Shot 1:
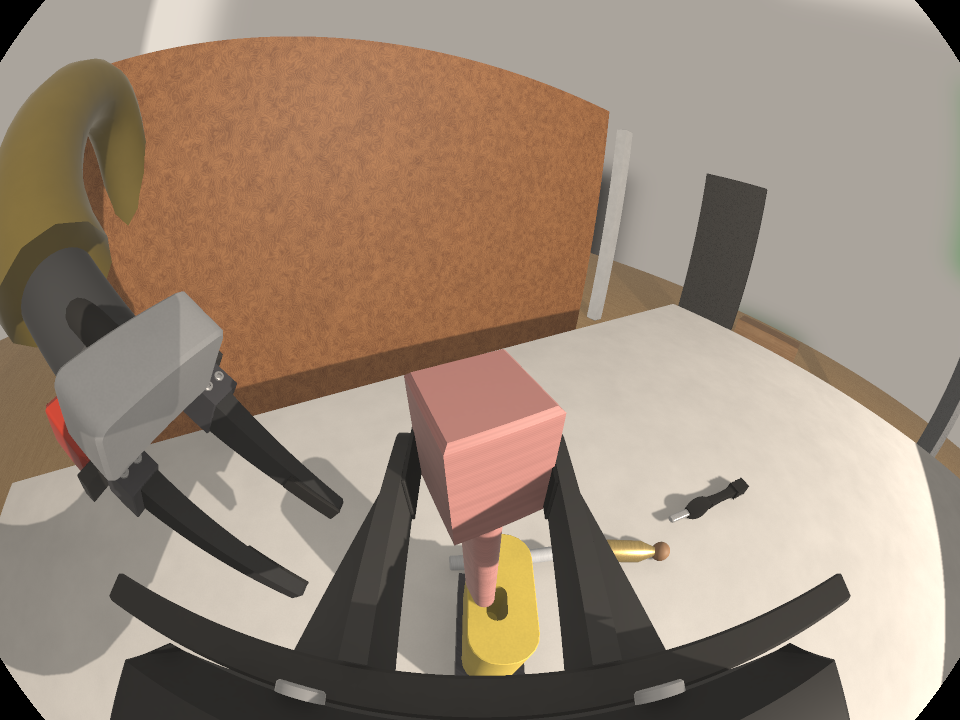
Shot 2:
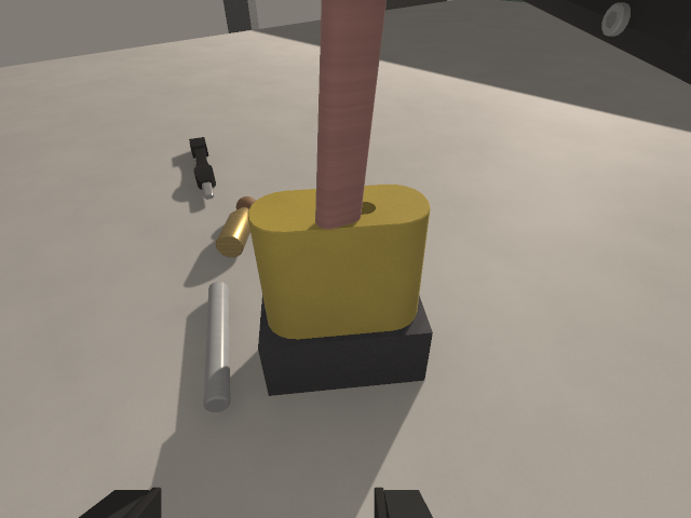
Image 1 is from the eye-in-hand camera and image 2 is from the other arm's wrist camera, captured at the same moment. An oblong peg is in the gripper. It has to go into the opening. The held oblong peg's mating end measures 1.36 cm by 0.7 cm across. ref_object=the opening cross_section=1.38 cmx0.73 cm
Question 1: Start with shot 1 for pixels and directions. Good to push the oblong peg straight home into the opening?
Not yet. Tilt the oblong peg's top 3° right and 6° to the far side, pivoting on its tip. Turn it 25° clockwise, as seen from its top. Shift the oblong peg 6.8 mm right and 3.0 mm to the near side. Then slide it straight in.
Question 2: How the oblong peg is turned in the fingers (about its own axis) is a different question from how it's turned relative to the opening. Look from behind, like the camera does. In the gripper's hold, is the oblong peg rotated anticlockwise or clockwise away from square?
It's rotated anticlockwise by 25 degrees.
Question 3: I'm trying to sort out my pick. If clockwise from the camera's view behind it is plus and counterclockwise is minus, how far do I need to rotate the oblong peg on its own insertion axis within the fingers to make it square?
25°
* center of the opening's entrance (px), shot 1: (497, 602)
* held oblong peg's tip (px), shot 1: (479, 590)
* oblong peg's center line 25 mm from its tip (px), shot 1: (479, 563)
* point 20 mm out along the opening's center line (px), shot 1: (504, 579)
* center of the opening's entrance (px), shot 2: (352, 208)
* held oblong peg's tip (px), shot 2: (338, 218)
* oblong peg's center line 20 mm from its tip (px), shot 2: (343, 152)
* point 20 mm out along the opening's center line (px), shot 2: (351, 142)
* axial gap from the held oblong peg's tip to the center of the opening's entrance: 0.7 mm
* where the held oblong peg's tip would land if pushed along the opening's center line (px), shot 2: (338, 220)
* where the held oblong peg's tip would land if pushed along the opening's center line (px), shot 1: (479, 591)
